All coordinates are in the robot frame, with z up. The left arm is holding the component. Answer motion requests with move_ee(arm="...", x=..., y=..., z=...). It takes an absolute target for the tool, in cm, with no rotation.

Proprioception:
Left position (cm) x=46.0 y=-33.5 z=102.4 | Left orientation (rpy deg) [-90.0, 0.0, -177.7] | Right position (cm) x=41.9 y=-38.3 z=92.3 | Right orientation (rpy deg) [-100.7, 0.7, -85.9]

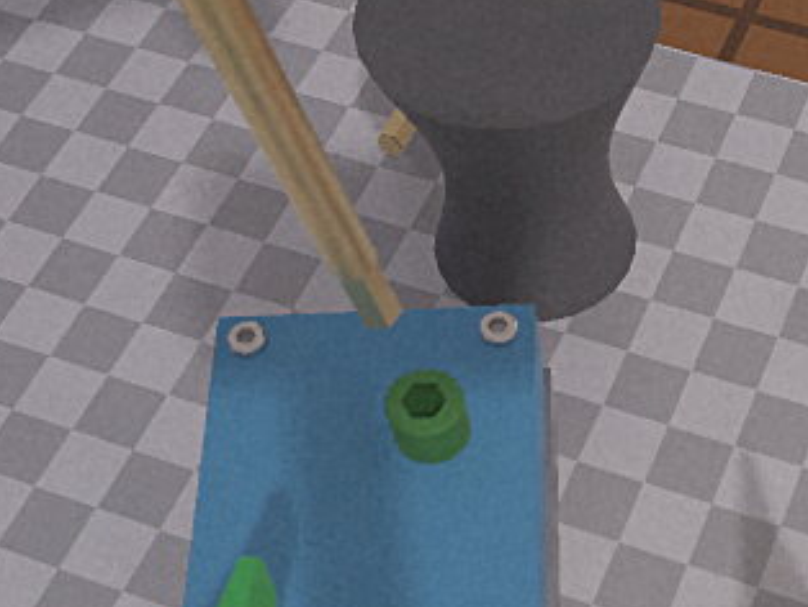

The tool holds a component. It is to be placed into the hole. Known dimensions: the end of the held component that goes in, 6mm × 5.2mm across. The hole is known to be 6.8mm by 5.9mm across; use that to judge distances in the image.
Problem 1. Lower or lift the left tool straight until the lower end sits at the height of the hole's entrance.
move_ee(arm="left", x=46.0, y=-33.5, z=100.4)

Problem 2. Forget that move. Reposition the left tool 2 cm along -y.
move_ee(arm="left", x=46.0, y=-35.5, z=102.4)
